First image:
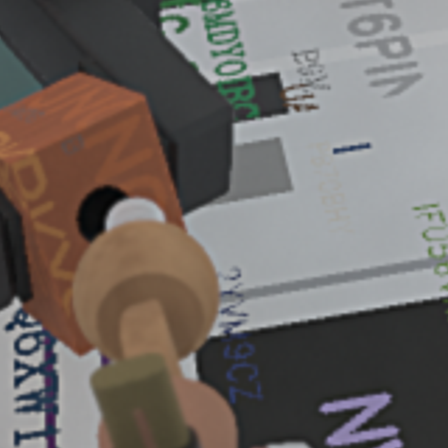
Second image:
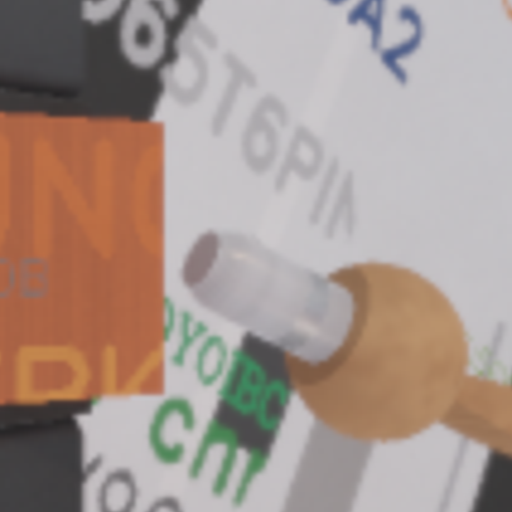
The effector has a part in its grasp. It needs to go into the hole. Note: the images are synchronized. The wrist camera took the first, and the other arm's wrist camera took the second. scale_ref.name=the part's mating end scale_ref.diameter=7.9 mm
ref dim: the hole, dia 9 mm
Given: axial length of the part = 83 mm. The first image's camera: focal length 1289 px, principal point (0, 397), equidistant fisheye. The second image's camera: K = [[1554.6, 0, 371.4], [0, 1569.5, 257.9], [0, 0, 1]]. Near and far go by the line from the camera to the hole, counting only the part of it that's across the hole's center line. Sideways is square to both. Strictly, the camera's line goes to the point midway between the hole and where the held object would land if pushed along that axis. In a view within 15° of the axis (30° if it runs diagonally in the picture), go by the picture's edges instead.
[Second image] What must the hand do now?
Tilt the part's rear end 25° toward the top of the picture, pivoting on its leading end. Move the part 2 mm away from the viewer. Then guide it straight in.
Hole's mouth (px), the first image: (104, 215)
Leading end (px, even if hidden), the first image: (134, 218)
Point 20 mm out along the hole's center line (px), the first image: (172, 255)
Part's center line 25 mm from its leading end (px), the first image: (147, 305)
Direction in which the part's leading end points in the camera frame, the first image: [0.03, -0.53, 0.85]
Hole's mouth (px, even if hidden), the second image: (93, 263)
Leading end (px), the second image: (200, 258)
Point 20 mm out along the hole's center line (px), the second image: (280, 263)
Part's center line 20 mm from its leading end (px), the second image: (360, 343)
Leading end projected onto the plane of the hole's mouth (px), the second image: (104, 258)
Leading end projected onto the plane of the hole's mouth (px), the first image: (103, 200)

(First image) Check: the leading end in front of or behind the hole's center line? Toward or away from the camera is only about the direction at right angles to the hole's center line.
In front

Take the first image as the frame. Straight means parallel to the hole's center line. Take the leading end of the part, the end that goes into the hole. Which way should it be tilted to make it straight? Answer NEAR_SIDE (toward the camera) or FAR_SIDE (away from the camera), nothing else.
NEAR_SIDE

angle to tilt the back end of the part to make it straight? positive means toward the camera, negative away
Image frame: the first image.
-16°
